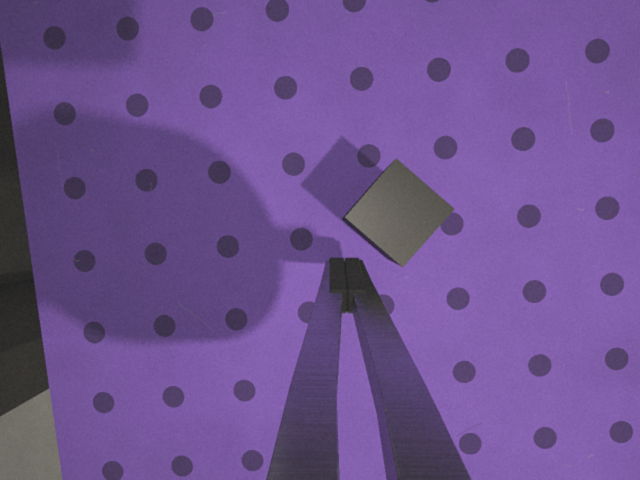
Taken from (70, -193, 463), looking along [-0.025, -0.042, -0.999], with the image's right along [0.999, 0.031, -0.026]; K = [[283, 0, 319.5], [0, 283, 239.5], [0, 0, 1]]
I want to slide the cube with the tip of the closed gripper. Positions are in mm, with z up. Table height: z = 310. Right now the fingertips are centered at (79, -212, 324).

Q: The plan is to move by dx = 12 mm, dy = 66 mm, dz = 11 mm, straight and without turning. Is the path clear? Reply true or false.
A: false

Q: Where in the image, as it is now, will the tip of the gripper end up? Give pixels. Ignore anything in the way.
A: (378, 123)
